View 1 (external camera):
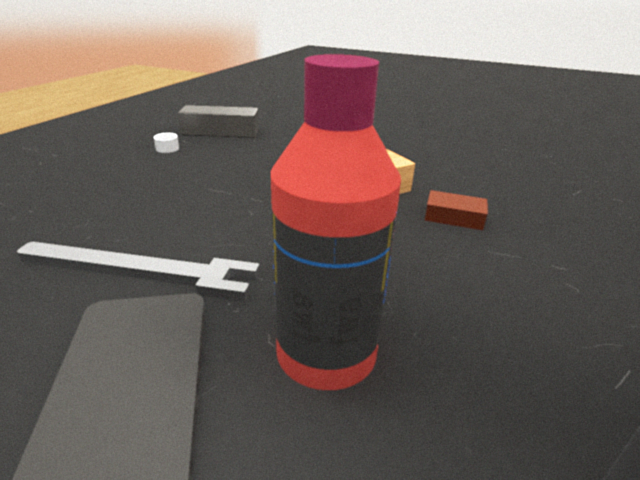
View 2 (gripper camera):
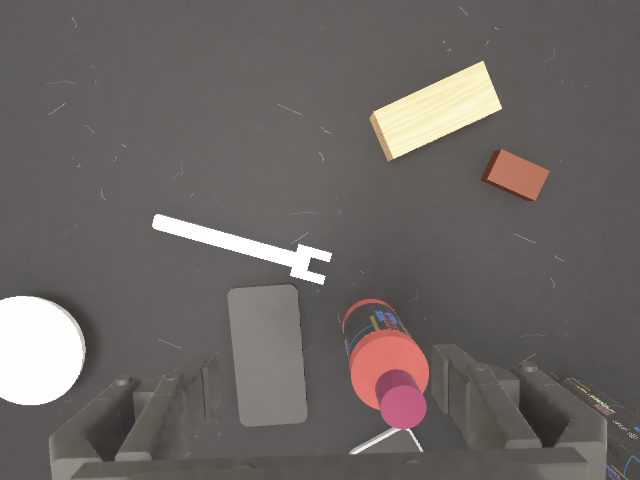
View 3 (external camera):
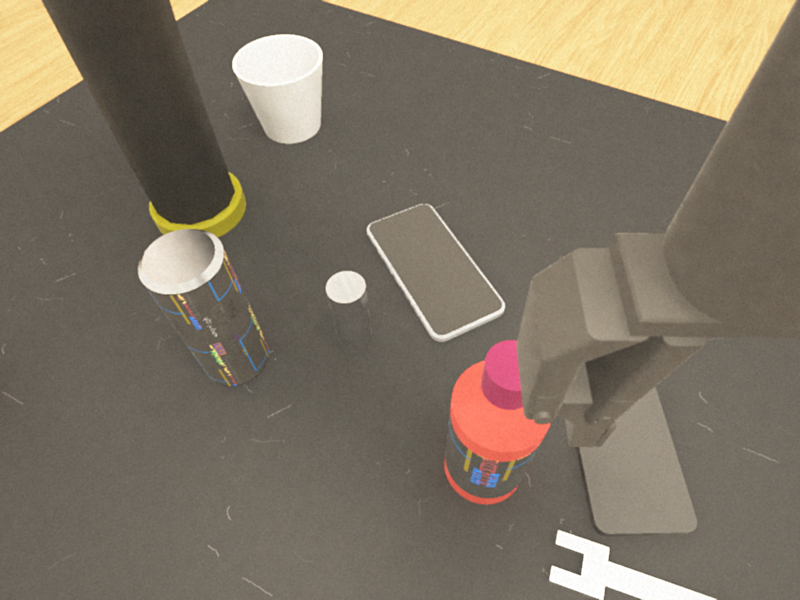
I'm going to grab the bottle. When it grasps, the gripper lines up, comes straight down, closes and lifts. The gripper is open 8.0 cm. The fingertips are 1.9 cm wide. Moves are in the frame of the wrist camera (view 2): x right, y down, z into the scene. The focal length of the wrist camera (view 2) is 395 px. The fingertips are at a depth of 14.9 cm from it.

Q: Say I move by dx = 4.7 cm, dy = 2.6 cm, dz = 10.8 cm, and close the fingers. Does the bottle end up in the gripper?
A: No.

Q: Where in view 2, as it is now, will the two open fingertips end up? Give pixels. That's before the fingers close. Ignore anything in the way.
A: [333, 358] and [456, 354]

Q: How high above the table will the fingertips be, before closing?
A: 13.1 cm

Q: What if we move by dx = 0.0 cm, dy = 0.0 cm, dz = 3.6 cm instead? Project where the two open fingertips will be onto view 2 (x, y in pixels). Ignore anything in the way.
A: [238, 349] and [408, 344]

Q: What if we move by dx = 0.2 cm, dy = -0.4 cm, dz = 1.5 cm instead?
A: [234, 353] and [426, 346]

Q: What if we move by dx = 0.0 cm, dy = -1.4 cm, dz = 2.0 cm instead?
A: [231, 326] and [418, 320]

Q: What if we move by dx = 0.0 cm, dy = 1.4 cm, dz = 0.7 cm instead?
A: [224, 405] and [425, 398]
